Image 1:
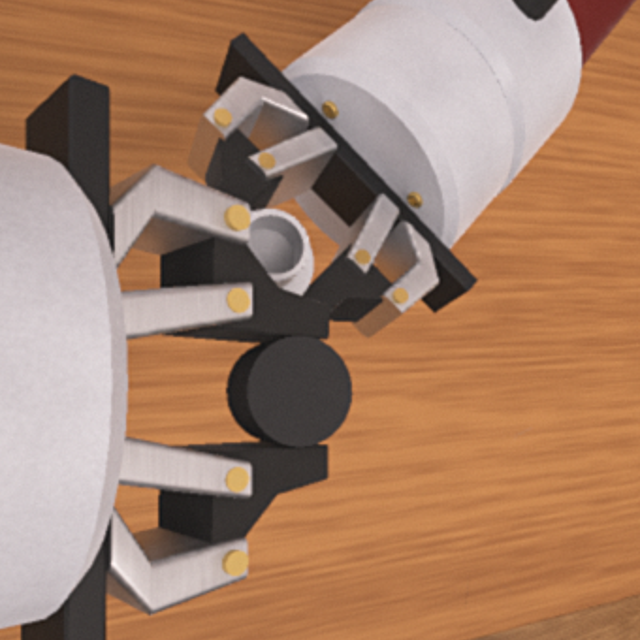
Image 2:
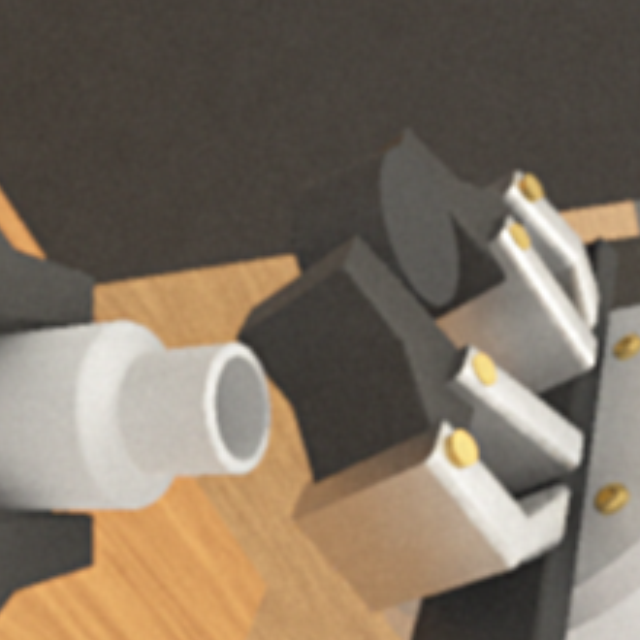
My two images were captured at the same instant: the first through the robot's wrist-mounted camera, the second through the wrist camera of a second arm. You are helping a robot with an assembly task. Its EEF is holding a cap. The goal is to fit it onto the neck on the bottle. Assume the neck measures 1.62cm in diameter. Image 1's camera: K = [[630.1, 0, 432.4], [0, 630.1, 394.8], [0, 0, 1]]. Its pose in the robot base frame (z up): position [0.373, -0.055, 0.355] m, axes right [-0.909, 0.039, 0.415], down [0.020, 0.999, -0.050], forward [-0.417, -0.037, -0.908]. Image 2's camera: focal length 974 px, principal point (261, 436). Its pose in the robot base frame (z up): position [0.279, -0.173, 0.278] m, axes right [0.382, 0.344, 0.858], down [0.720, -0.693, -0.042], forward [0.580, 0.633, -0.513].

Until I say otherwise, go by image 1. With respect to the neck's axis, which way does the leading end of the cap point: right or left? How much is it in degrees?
11 degrees left
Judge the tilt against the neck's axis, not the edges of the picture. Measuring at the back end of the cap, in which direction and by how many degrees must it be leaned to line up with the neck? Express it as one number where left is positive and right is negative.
+11°
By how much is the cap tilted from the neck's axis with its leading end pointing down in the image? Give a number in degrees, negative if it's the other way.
0
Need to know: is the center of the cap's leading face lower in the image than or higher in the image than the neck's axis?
lower
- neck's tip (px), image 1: (274, 244)
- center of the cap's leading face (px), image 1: (277, 392)
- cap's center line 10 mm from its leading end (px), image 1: (294, 391)
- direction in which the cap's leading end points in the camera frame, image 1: [-0.56, 0.01, 0.83]
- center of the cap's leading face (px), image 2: (333, 256)
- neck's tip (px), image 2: (241, 408)
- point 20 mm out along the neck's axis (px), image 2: (393, 399)
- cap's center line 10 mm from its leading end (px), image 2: (393, 235)
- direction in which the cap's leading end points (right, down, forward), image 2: [-0.80, 0.19, 0.57]
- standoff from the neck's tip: 2.7 mm
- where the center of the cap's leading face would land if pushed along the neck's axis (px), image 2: (316, 259)
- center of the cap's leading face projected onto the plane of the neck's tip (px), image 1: (275, 392)
